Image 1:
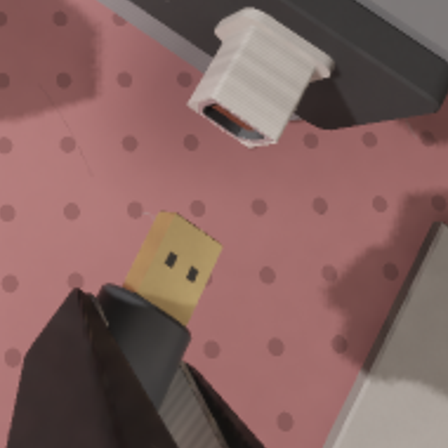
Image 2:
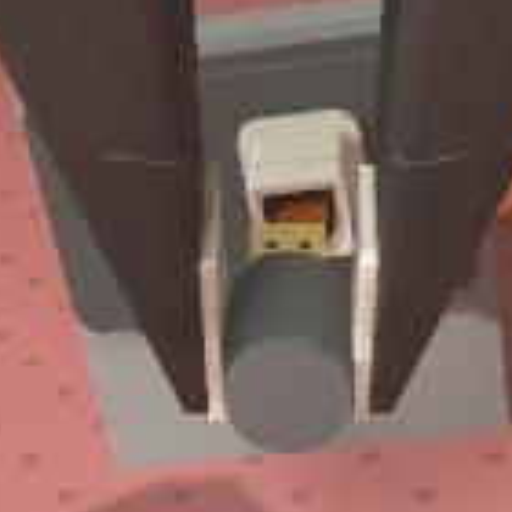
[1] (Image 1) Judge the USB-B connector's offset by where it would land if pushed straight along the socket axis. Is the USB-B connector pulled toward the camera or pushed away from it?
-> pulled
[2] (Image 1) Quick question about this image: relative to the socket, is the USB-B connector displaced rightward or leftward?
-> It's displaced rightward.
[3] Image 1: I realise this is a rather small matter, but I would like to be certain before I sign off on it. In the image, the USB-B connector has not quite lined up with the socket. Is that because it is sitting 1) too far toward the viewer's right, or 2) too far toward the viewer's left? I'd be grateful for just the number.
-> 1
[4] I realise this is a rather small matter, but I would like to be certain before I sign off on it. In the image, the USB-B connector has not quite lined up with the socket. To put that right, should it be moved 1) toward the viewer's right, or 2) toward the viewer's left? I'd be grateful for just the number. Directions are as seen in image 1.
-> 2
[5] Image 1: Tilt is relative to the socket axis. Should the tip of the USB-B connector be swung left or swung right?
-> It should be swung right.
